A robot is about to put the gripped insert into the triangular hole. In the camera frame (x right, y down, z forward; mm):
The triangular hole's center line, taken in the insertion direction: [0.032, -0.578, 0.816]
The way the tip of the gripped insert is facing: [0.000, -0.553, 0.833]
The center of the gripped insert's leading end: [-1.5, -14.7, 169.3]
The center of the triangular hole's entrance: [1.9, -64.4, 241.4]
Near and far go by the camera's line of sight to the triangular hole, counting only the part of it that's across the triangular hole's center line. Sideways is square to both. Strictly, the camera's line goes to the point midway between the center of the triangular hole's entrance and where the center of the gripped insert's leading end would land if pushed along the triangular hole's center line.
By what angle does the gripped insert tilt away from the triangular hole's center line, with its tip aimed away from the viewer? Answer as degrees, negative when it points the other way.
1.8
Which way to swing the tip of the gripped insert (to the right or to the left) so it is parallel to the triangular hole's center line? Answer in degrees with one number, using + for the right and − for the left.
1.7
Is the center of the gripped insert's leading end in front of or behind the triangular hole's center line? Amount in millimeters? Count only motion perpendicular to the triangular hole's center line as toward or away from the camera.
In front, 1.1 mm
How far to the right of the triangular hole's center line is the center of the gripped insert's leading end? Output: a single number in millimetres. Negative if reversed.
-0.7
